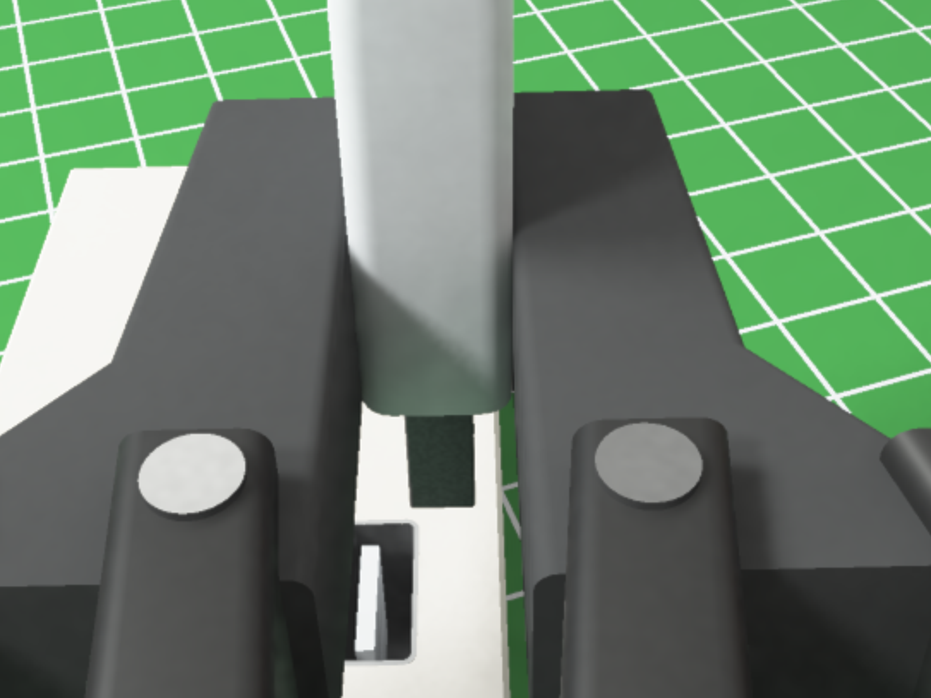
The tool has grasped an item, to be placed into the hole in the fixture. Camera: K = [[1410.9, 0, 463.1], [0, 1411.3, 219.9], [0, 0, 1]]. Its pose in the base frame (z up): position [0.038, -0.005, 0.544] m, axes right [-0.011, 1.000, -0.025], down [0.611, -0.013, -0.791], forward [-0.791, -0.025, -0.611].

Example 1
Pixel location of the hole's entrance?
(378, 589)
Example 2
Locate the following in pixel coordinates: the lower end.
(443, 445)
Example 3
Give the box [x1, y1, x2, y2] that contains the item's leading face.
[409, 385, 475, 511]
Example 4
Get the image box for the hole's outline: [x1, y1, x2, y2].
[339, 523, 414, 662]
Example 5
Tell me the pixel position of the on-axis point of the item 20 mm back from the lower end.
(434, 223)
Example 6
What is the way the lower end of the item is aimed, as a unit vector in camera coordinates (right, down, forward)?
[0.02, 0.79, 0.61]
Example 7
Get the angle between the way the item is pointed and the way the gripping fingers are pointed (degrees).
90
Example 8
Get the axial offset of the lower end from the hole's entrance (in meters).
0.0128
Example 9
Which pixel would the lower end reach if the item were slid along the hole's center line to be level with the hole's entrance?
(448, 560)
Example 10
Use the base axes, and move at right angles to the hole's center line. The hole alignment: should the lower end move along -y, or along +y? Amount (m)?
0.0052 m -y
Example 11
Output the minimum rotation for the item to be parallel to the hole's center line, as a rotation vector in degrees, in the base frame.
[0, 0, 0]
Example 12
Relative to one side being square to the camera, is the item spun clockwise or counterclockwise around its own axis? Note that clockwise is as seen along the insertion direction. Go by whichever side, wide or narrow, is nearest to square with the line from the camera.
Clockwise
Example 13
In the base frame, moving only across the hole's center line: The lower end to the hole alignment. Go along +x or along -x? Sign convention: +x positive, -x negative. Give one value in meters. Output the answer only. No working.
0.0026
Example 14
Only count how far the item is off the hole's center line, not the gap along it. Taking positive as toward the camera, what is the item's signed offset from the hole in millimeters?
-2.1 mm
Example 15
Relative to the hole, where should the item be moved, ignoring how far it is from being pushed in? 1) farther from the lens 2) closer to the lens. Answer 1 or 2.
2
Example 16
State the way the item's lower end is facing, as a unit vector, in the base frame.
[0.00, -0.01, -1.00]
